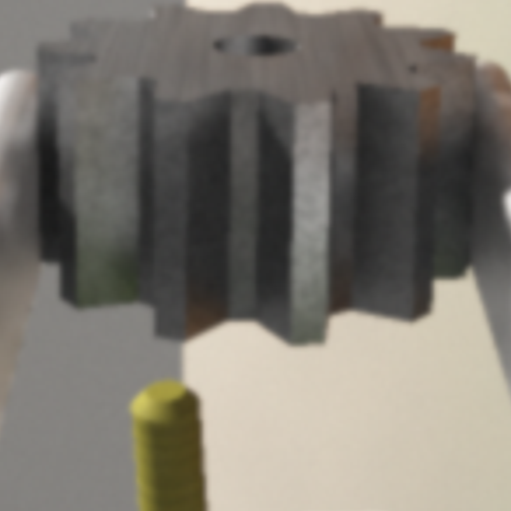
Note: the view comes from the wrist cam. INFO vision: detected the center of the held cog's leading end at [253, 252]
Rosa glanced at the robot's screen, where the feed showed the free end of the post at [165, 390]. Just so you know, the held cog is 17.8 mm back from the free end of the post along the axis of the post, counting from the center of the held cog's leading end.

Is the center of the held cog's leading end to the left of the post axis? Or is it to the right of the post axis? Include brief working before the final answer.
Leading end at [253, 252], post at [165, 390]
Gap along the axis ≈ 17.8 mm
Pushed straight on, it lands at [262, 401]
Its miss has a component of 96.0 px to the right
Scale that way ≈ 8.74 px/mm
Offset = 96.0 / 8.74 = 11.0 mm
Answer: Right
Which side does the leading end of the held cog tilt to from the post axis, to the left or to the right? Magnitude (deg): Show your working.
Leading end at [253, 252]
20 mm back along its center line: [256, 77]
If it were straight, that would be at [243, 79]
The difference has a component of 12.5 px to the right
At about 9.22 px/mm, that's 12.5 / 9.22 = 1.4 mm
Its tail end leans asin(1.4 / 20) = 4° that way, so its leading end points to the left
Answer: 4° left
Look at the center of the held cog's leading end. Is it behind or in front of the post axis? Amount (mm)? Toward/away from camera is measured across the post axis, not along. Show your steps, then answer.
Leading end at [253, 252], post at [165, 390]
Gap along the axis ≈ 17.8 mm
Pushed straight on, it lands at [262, 401]
Its miss has a component of 18.2 px toward the viewer
Scale that way ≈ 4.34 px/mm
Offset = 18.2 / 4.34 = 4.2 mm
Answer: 4.2 mm in front
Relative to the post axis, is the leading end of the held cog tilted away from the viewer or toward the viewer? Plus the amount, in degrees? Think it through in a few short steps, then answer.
Leading end at [253, 252]
20 mm back along its center line: [256, 77]
If it were straight, that would be at [243, 79]
The difference has a component of 0.8 px away from the viewer
At about 2.57 px/mm, that's 0.8 / 2.57 = 0.3 mm
Its tail end leans asin(0.3 / 20) = 1° that way, so its leading end points toward the viewer
Answer: 1° toward
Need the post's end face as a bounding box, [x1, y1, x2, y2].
[144, 380, 185, 400]
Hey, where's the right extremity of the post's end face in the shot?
[185, 388]
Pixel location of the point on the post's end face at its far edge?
[165, 380]
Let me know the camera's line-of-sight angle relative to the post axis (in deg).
62
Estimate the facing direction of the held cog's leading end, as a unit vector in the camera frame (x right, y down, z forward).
[-0.01, 0.99, 0.17]
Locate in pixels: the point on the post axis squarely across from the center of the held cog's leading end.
[155, 245]
